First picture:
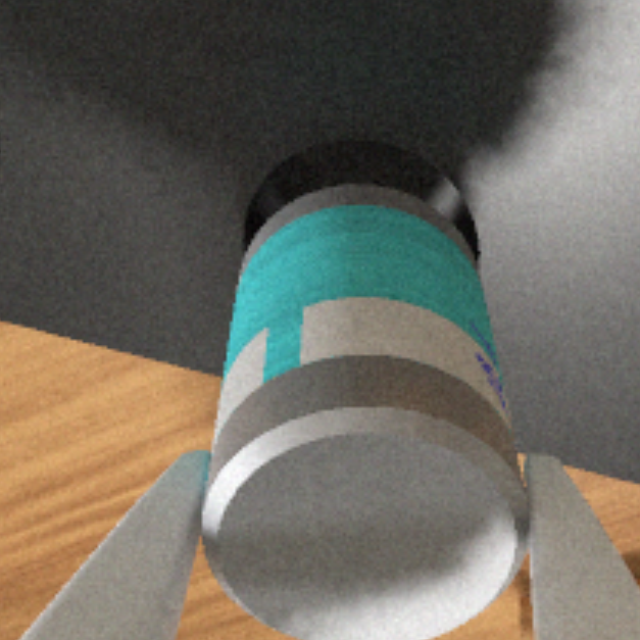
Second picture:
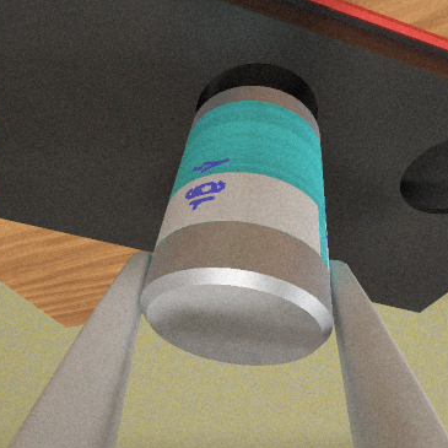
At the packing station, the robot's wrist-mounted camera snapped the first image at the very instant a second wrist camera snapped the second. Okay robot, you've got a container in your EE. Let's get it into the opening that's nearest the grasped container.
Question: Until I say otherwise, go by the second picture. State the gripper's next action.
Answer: Swing the container's back end 5° right, pivoting on its leading end. Move the container 0.6 mm right and 1.1 mm farther from the camera. Then guide it straight in.
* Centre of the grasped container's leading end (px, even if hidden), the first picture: (361, 295)
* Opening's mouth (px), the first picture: (362, 256)
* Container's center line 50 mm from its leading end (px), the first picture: (366, 489)
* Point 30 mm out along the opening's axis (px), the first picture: (347, 354)
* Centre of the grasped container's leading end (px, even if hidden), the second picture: (254, 136)
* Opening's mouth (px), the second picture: (256, 117)
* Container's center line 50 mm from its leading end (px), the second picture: (238, 278)
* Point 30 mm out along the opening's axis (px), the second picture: (258, 180)
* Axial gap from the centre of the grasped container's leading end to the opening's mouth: 11.2 mm
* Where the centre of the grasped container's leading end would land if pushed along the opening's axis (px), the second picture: (254, 115)
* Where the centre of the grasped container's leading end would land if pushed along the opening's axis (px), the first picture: (366, 261)
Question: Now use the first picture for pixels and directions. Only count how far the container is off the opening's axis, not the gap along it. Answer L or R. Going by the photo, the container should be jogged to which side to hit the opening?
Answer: L
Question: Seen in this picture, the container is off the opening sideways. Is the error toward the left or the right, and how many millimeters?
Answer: Toward the right, 0.8 mm
